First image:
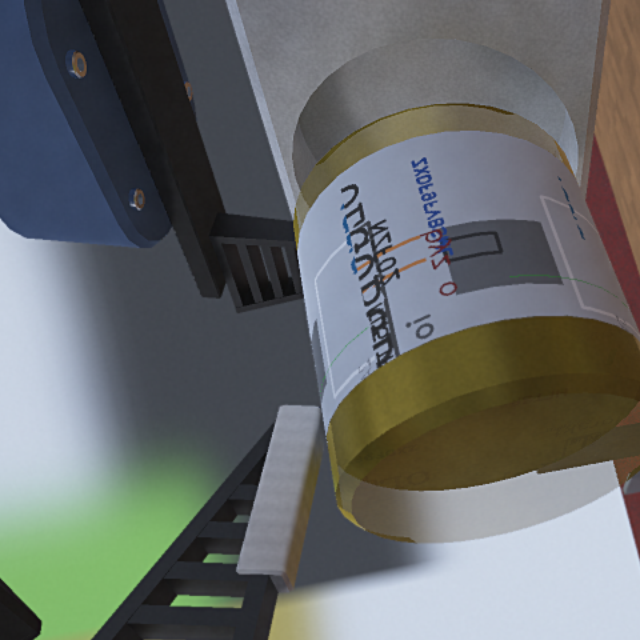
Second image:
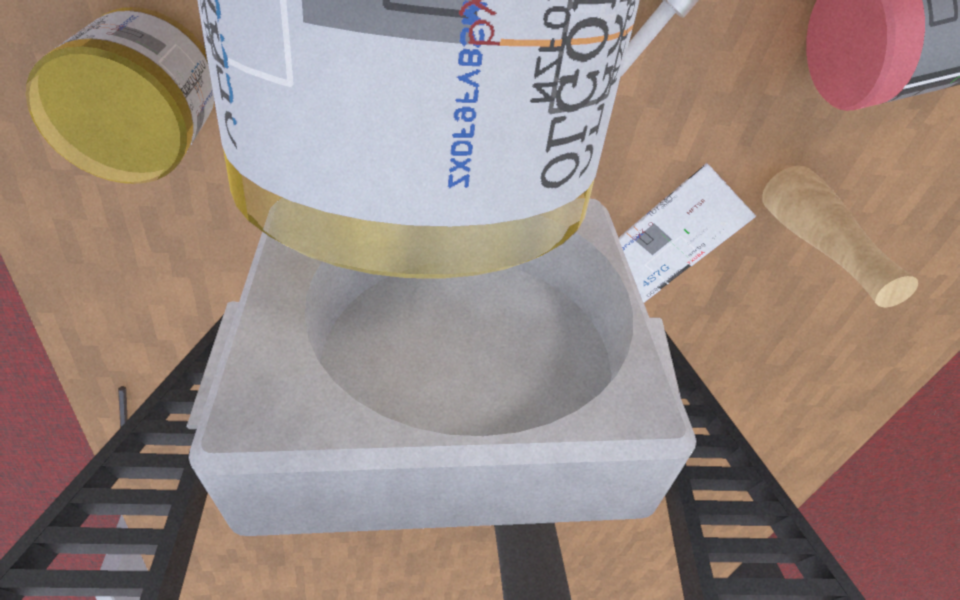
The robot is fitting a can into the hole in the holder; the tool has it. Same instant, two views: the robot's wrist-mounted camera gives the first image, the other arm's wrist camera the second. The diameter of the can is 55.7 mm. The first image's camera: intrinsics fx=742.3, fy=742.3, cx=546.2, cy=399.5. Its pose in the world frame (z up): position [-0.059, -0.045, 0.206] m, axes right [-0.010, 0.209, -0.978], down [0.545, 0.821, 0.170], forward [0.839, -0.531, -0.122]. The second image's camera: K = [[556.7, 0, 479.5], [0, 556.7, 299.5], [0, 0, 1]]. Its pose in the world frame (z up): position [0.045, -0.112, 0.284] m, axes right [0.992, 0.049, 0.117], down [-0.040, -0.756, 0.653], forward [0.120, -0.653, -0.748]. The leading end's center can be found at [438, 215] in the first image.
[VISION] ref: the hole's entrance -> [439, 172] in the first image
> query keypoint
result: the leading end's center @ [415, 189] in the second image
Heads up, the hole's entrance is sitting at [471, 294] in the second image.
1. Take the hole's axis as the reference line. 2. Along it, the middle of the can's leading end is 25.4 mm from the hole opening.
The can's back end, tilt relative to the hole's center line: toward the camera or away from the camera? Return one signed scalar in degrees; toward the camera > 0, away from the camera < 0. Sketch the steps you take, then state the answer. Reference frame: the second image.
If it were straight, the can would be seen about 56° from end-on
It's seen about 64° from end-on
Its back end leans 64 - 56 = 8° away from the camera, so its leading end points toward the camera
So: -8

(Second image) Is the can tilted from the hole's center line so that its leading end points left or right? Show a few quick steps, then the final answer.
Leading end at [415, 189]
20 mm back along its center line: [421, 60]
If it were straight, that would be at [412, 67]
The difference has a component of 8.3 px right
At about 7.13 px/mm, that's 8.3 / 7.13 = 1.2 mm
Its back end leans asin(1.2 / 20) = 3° that way, so its leading end points left
So: left

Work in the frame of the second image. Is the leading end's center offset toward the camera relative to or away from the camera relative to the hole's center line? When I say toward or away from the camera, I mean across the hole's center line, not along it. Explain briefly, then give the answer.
The second image: leading end at [415, 189], hole at [471, 294]
The first image: leading end at [438, 215], hole at [439, 172]
Let g be the gap along the axis, d the offset away from the second image's camera, and s the offset to the right in the second image
s ≈ -10.4 mm
In the second image it looks 16.7 mm out along the axis: 0.71 g + 0.7 d + 0.05 s = 16.7
In the first image it looks -1.0 mm across the axis (right is positive): 1.0 d - 0.04 s = -1.0
Solving: g = 25.6 mm, d = -1.4 mm
So: toward
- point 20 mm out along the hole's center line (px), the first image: [445, 233]
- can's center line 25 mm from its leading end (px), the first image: [466, 314]
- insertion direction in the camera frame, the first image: [-0.14, -0.83, 0.54]
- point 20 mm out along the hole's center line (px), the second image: [476, 212]
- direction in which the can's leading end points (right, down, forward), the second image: [-0.11, 0.80, 0.59]
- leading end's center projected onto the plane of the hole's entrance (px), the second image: [418, 298]
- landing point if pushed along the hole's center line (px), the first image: [431, 133]
